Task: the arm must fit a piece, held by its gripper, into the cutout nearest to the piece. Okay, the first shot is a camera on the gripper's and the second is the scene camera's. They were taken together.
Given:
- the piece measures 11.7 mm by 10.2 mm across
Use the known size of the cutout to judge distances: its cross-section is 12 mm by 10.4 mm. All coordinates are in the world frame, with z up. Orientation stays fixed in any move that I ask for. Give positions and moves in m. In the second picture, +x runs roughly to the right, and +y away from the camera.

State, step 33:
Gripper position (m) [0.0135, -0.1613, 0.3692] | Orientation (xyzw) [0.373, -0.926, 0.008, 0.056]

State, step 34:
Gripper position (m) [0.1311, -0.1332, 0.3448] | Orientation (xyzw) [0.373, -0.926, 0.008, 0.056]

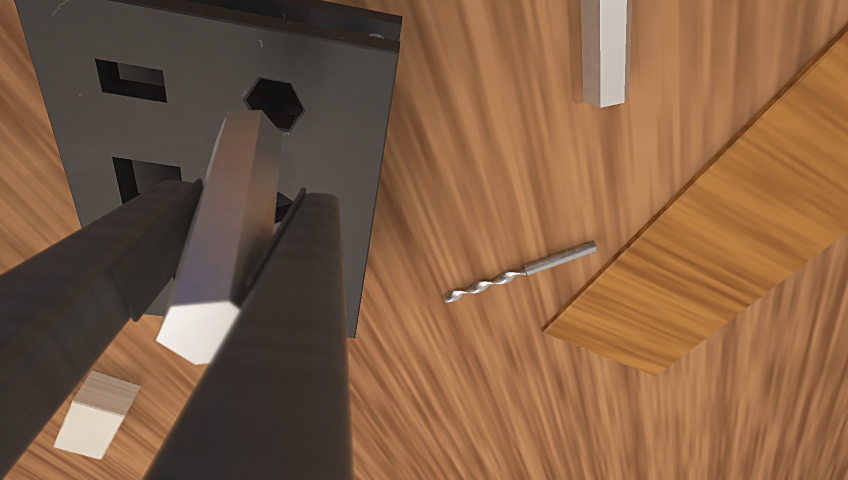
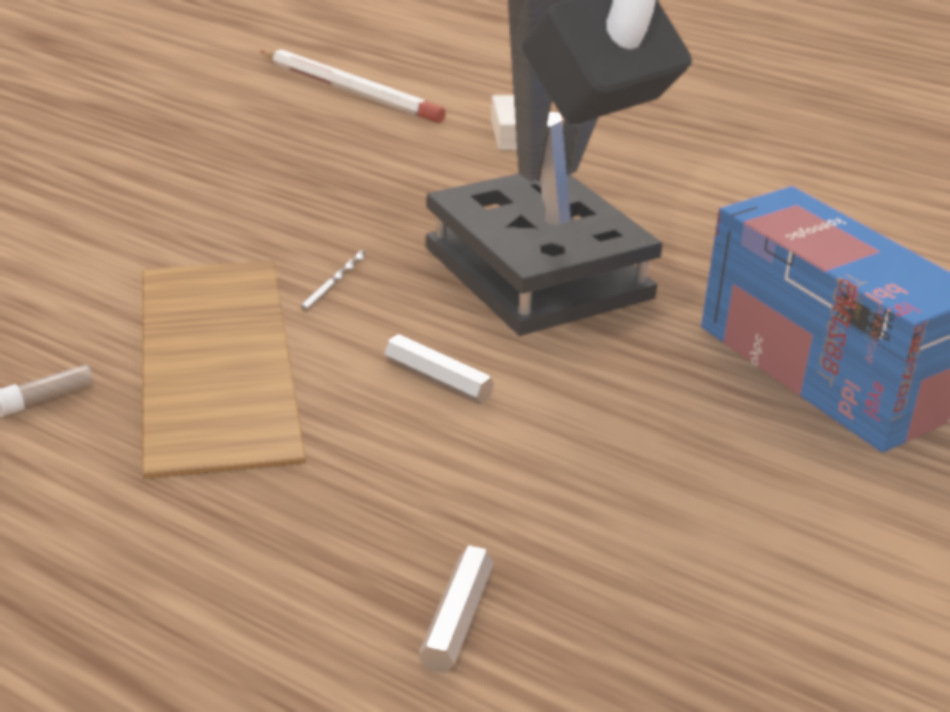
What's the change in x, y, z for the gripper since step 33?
[0.1176, 0.0281, -0.0244]

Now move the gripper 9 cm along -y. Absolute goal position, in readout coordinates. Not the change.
[0.1311, -0.2232, 0.3448]

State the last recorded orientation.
[0.373, -0.926, 0.008, 0.056]
